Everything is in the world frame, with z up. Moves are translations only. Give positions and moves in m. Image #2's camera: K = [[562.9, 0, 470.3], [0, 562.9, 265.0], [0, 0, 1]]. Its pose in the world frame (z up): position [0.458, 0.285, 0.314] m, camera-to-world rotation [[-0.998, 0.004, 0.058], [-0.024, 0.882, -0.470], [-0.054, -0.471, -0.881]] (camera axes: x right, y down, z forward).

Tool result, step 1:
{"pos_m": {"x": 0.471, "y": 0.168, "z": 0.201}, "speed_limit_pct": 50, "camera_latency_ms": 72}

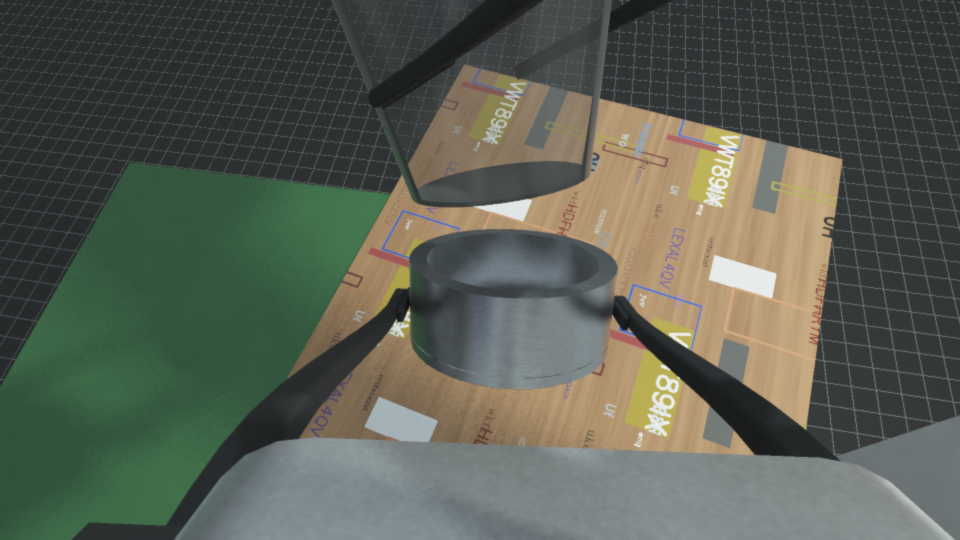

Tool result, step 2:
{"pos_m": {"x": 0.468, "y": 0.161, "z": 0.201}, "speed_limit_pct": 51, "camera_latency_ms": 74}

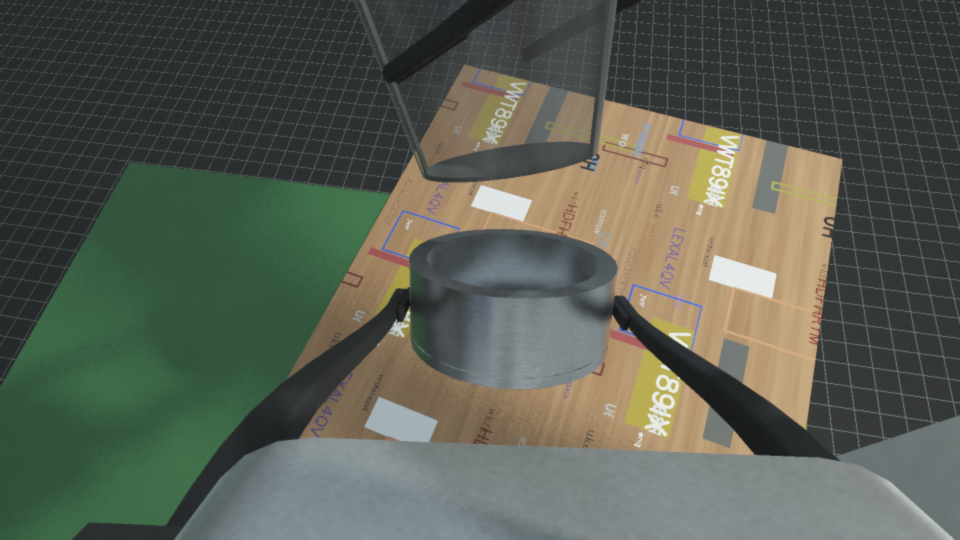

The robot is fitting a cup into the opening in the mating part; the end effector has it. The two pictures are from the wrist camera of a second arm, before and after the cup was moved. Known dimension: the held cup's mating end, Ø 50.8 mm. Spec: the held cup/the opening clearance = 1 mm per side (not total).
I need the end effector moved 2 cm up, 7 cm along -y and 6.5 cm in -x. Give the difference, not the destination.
{"x": -0.065, "y": -0.070, "z": 0.020}

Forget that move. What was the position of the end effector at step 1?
{"x": 0.471, "y": 0.168, "z": 0.201}

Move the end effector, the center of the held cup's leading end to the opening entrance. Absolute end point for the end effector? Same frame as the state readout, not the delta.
{"x": 0.467, "y": 0.180, "z": 0.178}

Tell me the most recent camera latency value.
74 ms
